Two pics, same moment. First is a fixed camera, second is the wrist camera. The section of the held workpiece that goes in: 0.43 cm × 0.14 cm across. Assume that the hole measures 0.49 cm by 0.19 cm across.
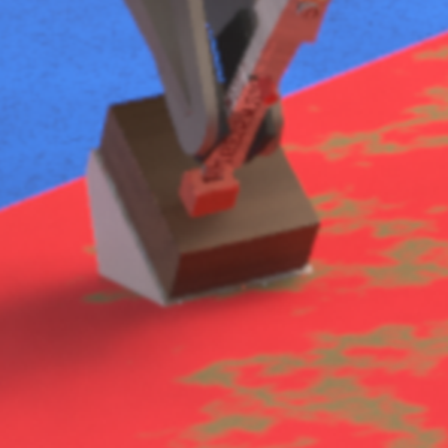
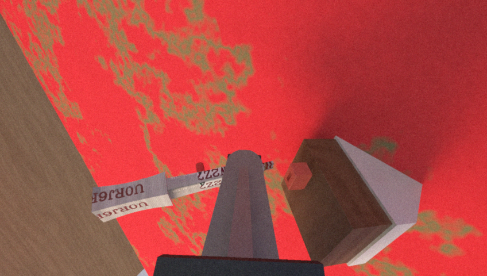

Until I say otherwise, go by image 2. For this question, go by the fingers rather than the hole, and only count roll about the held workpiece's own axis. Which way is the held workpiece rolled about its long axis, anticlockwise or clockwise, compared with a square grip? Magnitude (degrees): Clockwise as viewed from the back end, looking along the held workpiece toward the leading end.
Unclear from this view: somewhere between 10° clockwise and 25° anticlockwise. I'd look again from closer, or from another side.
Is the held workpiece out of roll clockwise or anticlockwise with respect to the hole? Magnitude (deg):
Can't tell exactly from this view: somewhere between 14° clockwise and 20° anticlockwise. A closer look or another angle would help.
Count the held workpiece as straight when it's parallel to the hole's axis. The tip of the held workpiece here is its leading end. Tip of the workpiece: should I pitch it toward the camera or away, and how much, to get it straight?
Away, 8°
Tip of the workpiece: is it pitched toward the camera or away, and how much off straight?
Toward, 8°
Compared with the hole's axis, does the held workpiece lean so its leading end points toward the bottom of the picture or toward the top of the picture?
Up
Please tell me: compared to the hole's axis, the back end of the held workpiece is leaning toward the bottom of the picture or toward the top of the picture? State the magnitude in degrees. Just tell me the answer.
Down, 10°
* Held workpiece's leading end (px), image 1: [211, 174]
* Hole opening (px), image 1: [212, 178]
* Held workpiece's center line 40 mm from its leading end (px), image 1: [280, 33]
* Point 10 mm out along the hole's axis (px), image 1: [220, 147]
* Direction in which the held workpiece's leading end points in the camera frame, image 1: [-0.37, 0.69, 0.62]
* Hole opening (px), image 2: [289, 176]
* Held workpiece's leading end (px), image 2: [272, 164]
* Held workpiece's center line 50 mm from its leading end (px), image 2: [148, 193]
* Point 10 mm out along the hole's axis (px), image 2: [267, 177]
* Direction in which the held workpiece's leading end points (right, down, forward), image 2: [0.96, -0.20, 0.19]
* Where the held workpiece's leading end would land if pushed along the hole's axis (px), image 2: [288, 164]
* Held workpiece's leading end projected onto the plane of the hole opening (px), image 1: [205, 195]
